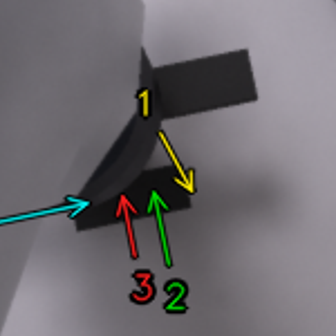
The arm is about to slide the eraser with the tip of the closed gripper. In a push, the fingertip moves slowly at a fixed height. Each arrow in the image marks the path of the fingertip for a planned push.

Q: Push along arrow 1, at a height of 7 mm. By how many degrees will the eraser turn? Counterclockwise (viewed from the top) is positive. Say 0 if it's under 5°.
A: -37

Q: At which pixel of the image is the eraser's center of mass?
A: (131, 197)

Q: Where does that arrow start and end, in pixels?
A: From (160, 132) to (191, 190)
